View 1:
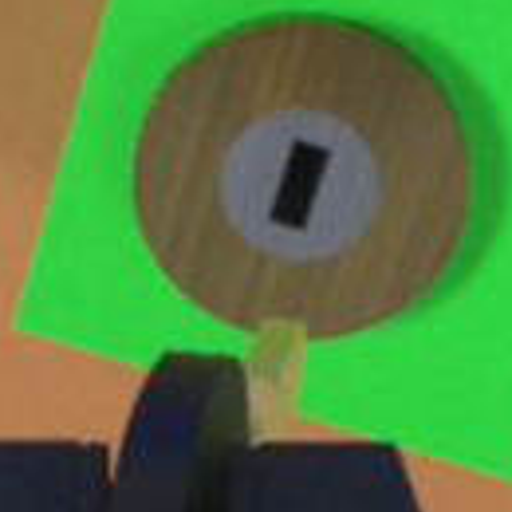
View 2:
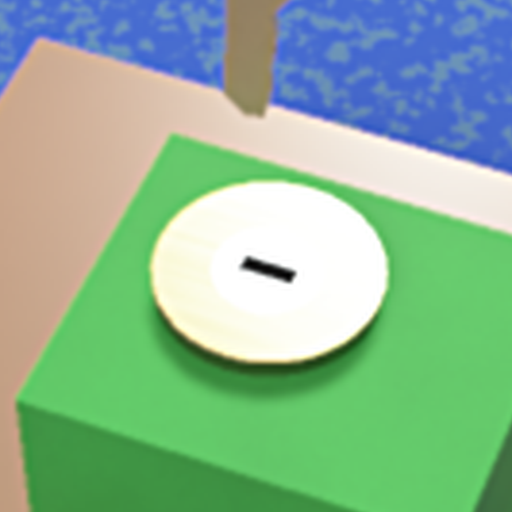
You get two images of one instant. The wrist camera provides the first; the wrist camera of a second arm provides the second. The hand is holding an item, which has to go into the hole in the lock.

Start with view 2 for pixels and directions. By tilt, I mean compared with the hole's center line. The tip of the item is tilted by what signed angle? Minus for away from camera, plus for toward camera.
+5°

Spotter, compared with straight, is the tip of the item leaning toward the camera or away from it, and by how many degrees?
Toward the camera, 5°

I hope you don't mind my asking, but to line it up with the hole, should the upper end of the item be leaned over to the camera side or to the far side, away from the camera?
Camera side

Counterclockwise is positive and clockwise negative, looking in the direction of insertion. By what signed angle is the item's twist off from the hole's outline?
+16°

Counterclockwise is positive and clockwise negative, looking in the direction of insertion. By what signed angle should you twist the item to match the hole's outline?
-16°

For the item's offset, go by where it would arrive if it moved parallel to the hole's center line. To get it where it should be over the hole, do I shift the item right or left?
right

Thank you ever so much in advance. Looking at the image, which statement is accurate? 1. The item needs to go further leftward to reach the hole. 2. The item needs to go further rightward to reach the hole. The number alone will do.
2

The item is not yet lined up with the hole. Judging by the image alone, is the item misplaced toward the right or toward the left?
Toward the left
